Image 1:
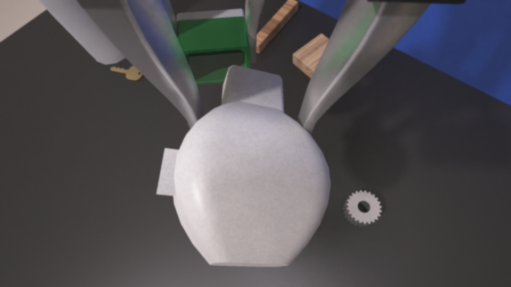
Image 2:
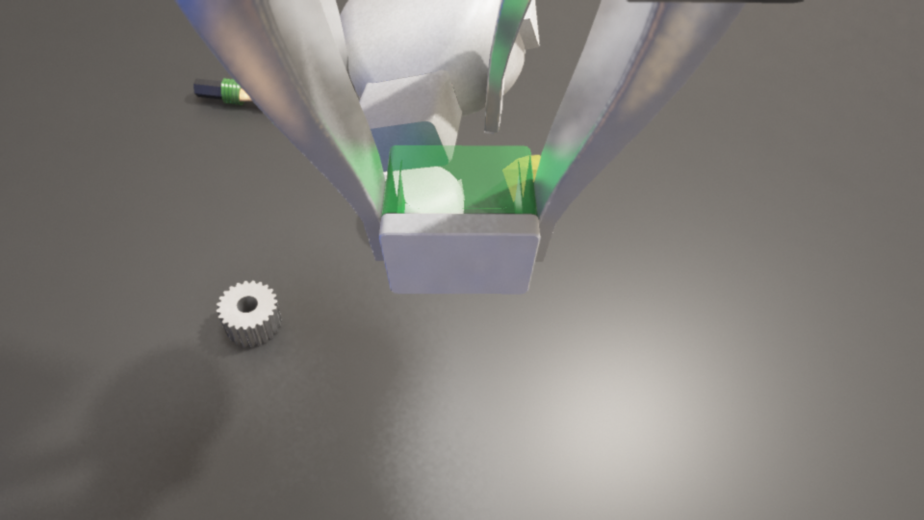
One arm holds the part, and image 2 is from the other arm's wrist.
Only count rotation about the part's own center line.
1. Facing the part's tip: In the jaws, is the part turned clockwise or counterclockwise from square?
Counterclockwise
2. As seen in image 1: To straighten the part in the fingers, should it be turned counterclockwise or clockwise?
Counterclockwise
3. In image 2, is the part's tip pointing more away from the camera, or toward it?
Toward
